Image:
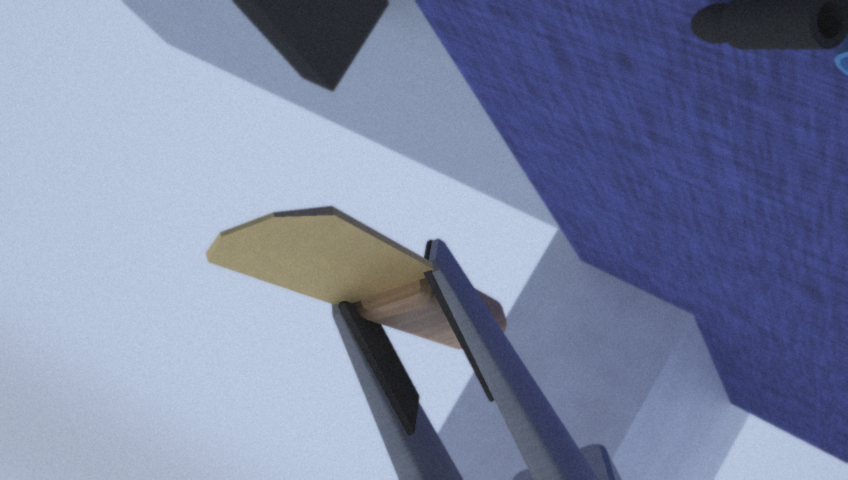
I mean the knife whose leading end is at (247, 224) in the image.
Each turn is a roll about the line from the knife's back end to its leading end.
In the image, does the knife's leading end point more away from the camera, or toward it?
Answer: toward

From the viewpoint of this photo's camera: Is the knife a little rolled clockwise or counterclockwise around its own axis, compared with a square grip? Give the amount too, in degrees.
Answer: 5 degrees clockwise

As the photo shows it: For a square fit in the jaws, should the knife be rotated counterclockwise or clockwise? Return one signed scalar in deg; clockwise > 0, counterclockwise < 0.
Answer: -5
